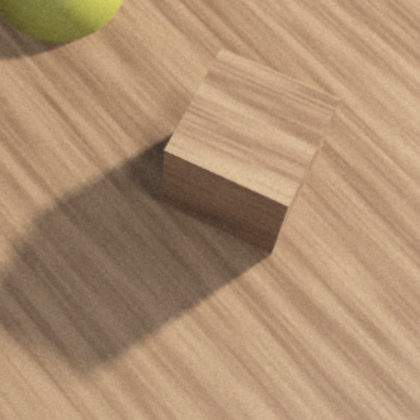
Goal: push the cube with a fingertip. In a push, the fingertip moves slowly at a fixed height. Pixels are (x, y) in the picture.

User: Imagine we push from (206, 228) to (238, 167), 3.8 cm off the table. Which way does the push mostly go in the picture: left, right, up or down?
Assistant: up

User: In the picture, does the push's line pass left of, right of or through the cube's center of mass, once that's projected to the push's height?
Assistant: Through it

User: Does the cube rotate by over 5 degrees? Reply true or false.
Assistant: false
